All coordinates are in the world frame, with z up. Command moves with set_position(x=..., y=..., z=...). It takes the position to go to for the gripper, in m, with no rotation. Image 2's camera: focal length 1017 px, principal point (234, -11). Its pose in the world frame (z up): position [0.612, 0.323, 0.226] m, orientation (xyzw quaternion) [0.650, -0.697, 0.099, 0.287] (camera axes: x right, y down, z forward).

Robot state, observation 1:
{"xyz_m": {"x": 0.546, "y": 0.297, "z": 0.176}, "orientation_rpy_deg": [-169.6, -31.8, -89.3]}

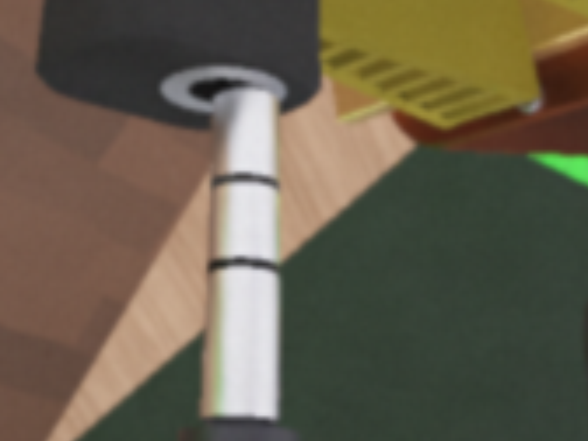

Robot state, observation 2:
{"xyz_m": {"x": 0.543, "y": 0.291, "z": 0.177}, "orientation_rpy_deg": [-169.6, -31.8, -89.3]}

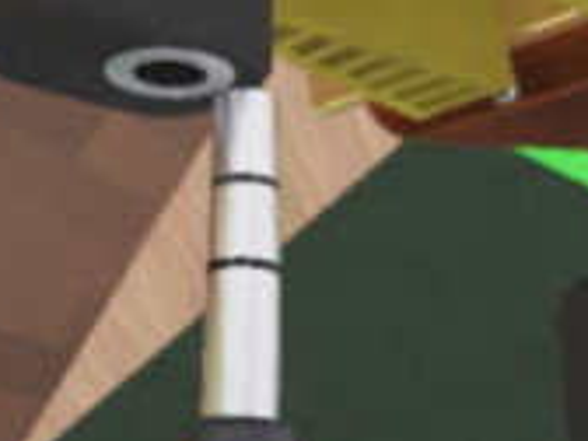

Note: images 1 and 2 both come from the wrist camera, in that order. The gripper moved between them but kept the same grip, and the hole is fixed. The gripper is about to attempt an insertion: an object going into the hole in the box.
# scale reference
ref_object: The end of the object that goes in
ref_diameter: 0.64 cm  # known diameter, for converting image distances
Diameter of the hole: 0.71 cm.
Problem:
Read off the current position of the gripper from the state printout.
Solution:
{"x": 0.543, "y": 0.291, "z": 0.177}
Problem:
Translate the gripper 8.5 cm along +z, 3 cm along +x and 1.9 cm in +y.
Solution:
set_position(x=0.573, y=0.310, z=0.262)
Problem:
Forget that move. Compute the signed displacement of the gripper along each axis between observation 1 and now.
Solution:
{"x": -0.003, "y": -0.006, "z": 0.001}
